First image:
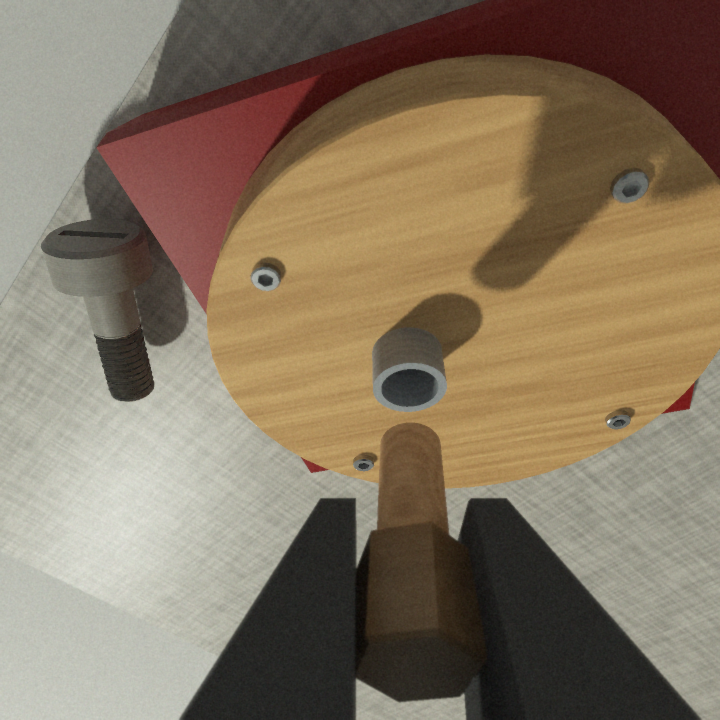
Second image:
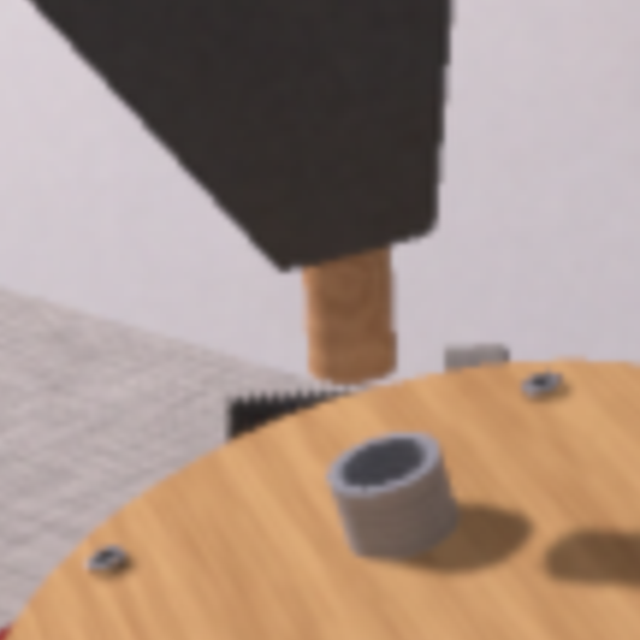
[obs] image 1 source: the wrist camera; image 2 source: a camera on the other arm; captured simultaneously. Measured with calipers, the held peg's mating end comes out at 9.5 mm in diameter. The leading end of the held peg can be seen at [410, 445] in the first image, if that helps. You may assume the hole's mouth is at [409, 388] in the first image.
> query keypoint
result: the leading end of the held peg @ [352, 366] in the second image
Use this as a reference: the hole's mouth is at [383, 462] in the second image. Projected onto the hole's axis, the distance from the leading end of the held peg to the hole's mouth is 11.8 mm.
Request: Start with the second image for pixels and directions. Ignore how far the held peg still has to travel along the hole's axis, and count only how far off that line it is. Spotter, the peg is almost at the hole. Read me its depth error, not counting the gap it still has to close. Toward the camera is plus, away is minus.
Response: -1 mm
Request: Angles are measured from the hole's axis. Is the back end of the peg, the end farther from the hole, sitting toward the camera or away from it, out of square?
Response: Away from it
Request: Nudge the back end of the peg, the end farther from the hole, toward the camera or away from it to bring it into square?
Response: Toward the camera
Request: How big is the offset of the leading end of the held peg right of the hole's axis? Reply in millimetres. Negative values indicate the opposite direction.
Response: 0
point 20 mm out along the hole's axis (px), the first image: [418, 491]
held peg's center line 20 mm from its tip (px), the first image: [413, 552]
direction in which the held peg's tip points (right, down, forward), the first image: [0.06, -0.55, 0.84]
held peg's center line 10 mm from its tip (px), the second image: [348, 279]
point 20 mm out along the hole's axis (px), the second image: [333, 302]
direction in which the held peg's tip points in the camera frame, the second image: [0.06, 0.92, 0.39]
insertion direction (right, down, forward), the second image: [0.27, 0.86, 0.43]
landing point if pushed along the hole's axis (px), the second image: [382, 460]
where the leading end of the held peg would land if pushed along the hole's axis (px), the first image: [406, 389]
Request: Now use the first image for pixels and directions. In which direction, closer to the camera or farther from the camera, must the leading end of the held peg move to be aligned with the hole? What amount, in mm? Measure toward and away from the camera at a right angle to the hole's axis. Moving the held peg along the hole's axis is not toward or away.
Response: 0 mm
